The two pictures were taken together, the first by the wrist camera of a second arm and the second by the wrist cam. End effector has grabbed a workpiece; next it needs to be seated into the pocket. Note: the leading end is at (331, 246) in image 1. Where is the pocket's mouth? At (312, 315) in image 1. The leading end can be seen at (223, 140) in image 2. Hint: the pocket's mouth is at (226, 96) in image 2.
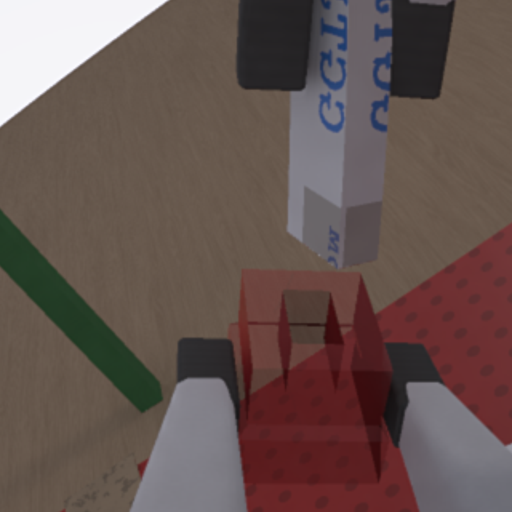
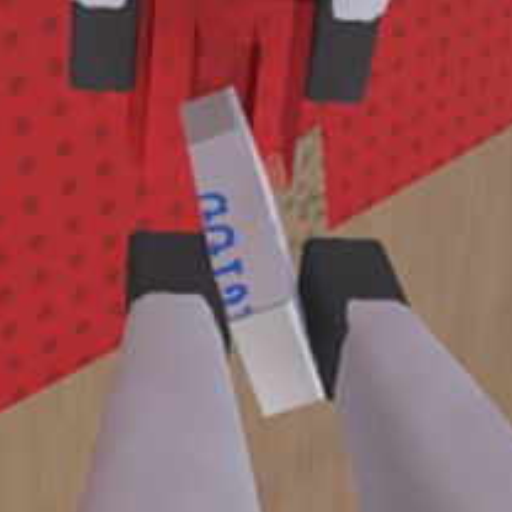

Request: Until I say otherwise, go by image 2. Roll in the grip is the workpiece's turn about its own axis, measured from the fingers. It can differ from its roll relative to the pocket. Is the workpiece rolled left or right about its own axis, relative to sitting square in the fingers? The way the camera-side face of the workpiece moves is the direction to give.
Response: left

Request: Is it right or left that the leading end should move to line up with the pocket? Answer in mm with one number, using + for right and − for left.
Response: 1.6

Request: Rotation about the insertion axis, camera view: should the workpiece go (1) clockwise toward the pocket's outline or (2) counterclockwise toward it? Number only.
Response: 1

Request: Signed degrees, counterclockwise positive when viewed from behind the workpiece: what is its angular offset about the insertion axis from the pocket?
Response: +24

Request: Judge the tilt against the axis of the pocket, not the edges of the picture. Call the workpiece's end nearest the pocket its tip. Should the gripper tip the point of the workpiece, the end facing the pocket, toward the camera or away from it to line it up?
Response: Away from it

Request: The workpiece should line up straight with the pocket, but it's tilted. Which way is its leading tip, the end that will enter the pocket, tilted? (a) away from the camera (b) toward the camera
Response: b

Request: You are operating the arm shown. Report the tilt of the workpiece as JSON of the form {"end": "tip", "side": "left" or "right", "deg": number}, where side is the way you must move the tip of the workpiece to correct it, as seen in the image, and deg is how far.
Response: {"end": "tip", "side": "right", "deg": 2}
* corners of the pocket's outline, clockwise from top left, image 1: (282, 289), (330, 290), (344, 344), (292, 343)
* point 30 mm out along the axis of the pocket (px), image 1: (333, 140)
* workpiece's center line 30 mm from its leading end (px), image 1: (339, 52)
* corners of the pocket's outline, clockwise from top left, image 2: (201, 42), (262, 45), (250, 147), (192, 145)
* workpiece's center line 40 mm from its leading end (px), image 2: (275, 350)
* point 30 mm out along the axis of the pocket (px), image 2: (250, 210)
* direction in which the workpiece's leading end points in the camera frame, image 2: [0.00, -0.57, 0.82]
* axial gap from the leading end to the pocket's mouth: 12.6 mm
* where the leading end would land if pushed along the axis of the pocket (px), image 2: (215, 97)
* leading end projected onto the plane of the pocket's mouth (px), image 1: (321, 315)

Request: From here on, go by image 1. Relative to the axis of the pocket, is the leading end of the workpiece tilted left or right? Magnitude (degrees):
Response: right, 4°
